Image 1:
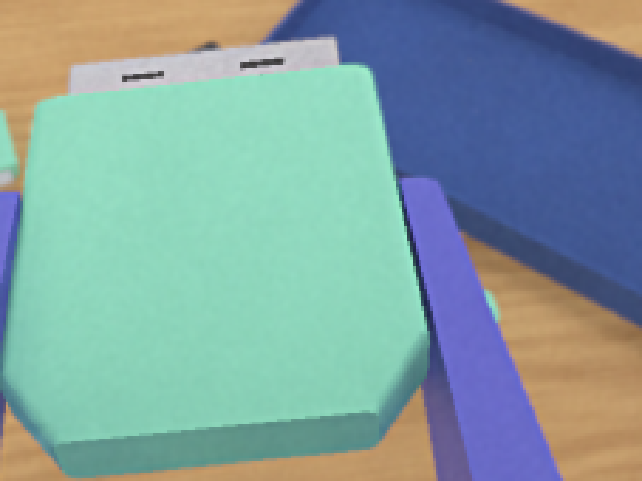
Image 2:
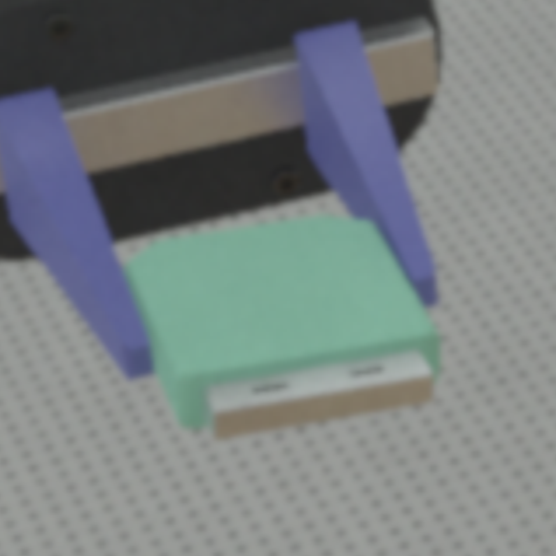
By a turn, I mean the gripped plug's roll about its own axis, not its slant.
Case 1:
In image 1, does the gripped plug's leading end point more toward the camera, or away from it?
away
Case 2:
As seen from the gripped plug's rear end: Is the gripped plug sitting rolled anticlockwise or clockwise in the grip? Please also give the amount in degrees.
6 degrees anticlockwise
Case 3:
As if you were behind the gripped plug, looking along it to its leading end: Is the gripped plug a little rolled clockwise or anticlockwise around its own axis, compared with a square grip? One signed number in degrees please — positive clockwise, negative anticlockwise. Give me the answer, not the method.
-6
